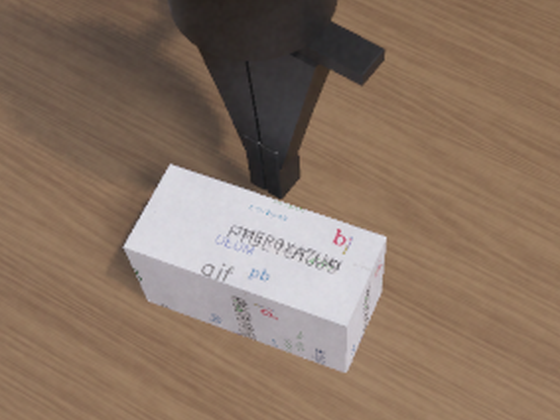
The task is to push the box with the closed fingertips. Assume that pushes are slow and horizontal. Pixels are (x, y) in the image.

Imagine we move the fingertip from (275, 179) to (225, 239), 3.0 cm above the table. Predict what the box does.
It slides, and turns counterclockwise by about 25° (seen from above).
